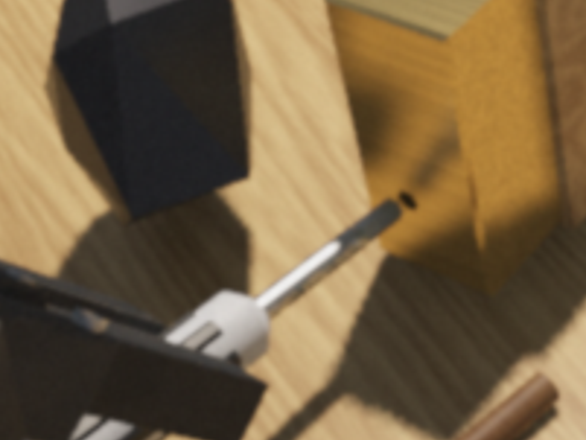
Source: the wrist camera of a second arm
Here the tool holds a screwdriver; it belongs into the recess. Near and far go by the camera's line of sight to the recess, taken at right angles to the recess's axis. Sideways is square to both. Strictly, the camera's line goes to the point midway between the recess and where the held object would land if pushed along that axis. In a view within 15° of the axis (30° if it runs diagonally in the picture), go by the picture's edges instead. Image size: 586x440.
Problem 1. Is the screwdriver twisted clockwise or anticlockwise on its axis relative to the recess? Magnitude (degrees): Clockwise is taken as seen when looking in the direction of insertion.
Unclear from this view: probably between 39 degrees clockwise and 11 degrees anticlockwise. A closer look or another angle would help.
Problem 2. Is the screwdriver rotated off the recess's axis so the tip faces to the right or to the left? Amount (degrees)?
Right, 7 degrees
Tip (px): (395, 207)
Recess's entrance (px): (407, 200)
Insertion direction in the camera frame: [0.54, -0.58, 0.61]
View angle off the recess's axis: 59 degrees
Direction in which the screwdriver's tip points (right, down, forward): [0.61, -0.49, 0.62]
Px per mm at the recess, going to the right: 5.3
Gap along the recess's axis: 3.3 mm
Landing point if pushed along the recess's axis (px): (405, 197)
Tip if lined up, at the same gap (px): (397, 211)
